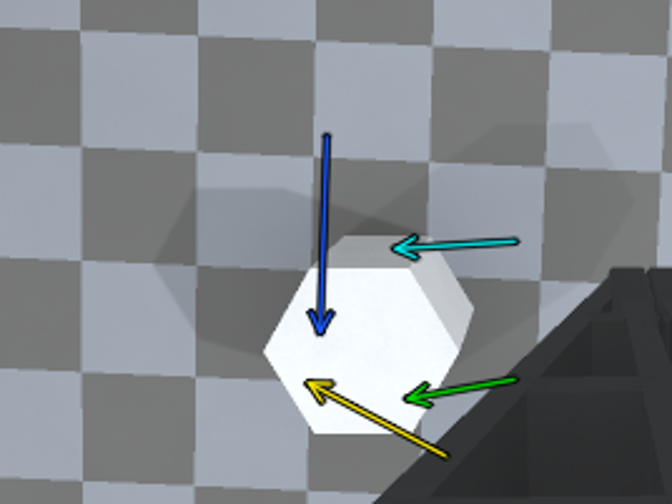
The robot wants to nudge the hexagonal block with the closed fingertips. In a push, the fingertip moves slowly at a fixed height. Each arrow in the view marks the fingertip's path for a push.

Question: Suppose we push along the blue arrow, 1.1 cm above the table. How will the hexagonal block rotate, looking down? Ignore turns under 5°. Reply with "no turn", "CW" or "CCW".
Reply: CCW
